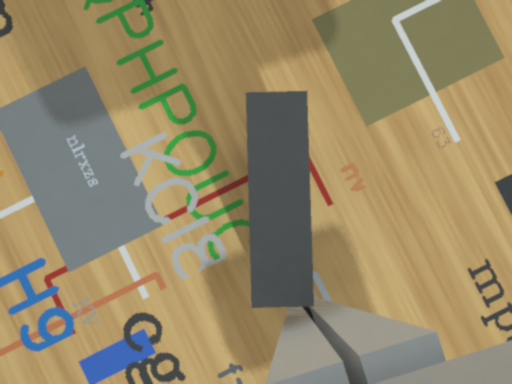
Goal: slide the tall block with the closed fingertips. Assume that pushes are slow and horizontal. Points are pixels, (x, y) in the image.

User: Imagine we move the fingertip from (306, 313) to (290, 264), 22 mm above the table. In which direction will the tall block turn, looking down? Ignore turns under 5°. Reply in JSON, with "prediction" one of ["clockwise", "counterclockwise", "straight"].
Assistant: {"prediction": "straight"}

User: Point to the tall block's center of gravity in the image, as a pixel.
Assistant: (273, 201)
